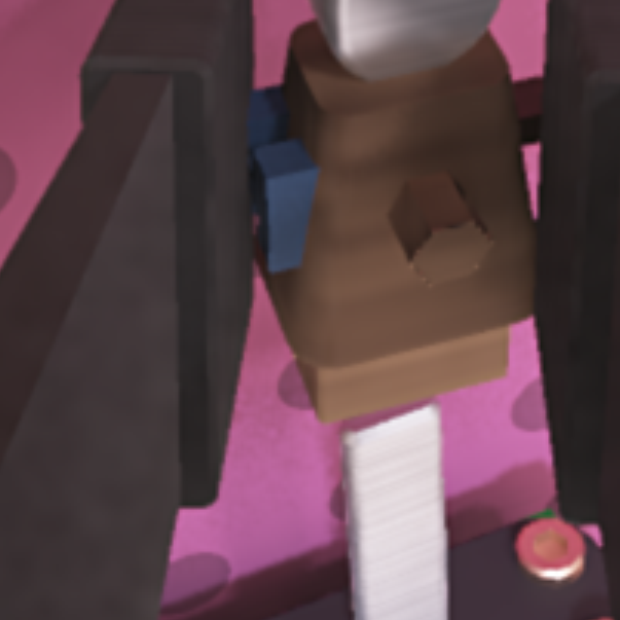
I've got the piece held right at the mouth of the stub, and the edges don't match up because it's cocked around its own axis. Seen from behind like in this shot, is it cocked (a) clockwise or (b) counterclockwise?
a
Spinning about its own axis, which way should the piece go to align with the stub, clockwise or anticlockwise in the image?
It should go anticlockwise.
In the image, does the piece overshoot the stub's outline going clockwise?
Yes.
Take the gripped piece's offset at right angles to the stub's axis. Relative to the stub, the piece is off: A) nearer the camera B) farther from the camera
A
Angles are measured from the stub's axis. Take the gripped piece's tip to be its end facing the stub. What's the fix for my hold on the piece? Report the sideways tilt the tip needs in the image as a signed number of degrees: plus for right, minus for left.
2°
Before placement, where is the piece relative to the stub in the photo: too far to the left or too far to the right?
It's too far to the right.
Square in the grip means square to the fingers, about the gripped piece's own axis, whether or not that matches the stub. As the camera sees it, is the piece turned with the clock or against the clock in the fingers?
against
